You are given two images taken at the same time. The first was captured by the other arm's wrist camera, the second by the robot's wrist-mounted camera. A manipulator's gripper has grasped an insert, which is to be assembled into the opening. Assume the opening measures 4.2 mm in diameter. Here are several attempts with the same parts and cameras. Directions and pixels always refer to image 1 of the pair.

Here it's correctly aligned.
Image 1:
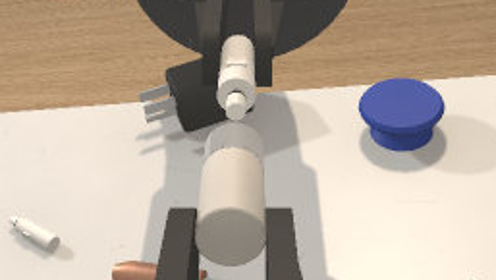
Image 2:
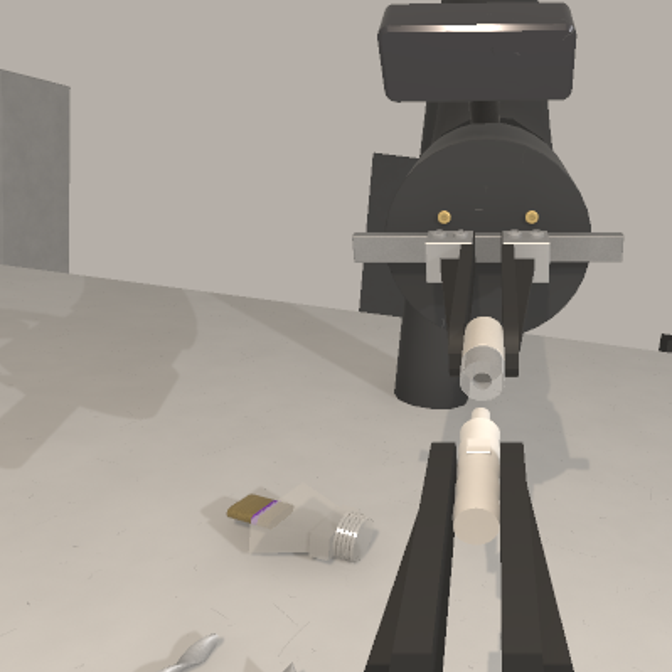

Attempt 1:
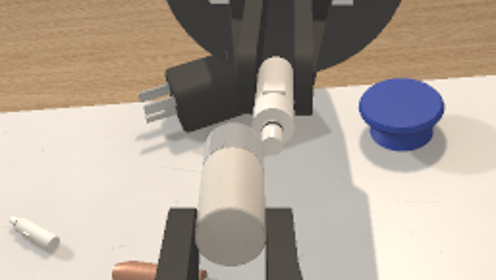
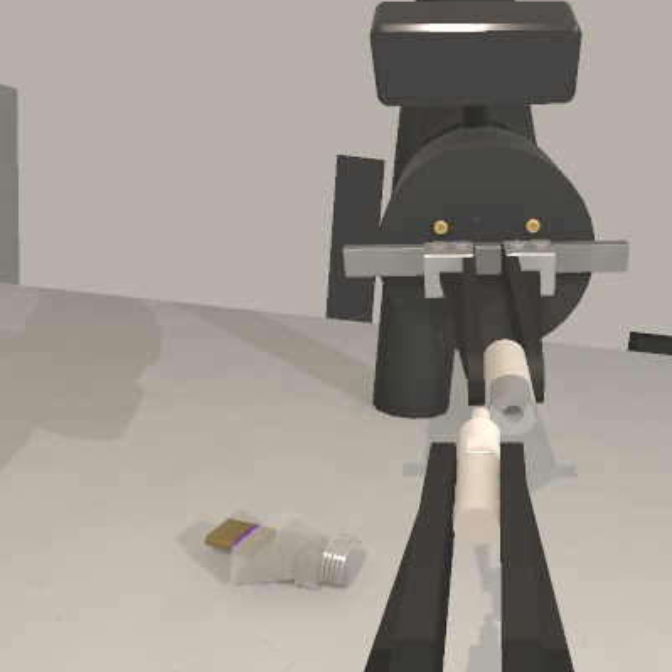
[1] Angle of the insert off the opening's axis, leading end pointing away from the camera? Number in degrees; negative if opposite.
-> 0
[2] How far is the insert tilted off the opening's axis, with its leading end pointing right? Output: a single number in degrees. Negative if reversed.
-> -3
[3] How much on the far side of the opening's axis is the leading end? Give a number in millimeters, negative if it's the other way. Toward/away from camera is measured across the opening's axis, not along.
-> -0.2
